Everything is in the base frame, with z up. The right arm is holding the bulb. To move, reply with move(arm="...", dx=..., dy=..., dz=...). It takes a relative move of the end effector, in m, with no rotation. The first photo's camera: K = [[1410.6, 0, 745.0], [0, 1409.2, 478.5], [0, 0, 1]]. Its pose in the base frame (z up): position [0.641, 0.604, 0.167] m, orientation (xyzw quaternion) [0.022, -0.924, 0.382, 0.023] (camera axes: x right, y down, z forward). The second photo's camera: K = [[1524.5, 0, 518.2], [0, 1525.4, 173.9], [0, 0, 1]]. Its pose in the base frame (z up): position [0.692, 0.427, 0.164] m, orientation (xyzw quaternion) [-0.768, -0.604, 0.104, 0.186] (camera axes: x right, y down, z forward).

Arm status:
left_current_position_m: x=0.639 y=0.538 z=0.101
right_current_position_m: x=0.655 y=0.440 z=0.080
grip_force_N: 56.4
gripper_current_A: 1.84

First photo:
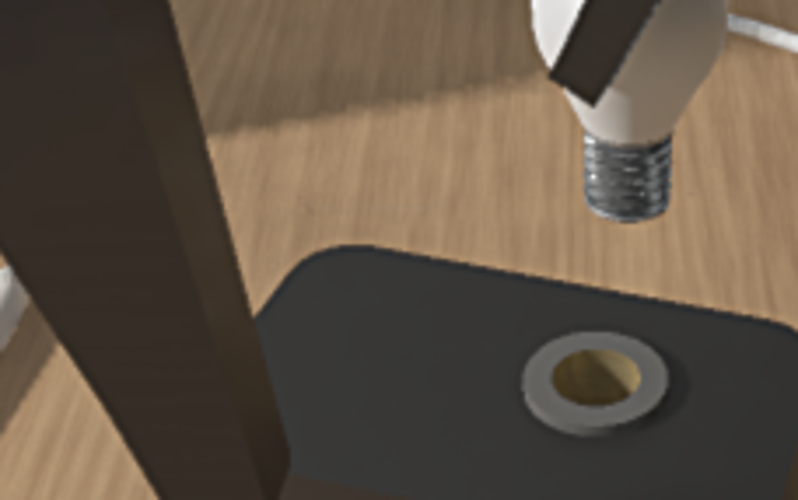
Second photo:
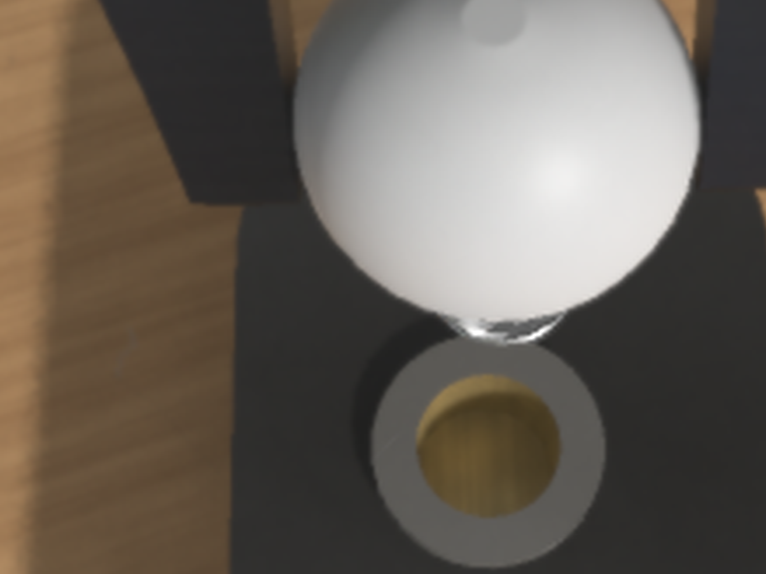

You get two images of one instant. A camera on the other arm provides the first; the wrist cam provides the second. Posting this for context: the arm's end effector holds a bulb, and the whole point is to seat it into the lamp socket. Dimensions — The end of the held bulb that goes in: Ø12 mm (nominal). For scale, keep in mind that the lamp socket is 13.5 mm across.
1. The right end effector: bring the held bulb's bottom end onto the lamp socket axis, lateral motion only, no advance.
move(arm="right", dx=0.005, dy=-0.001, dz=0.000)
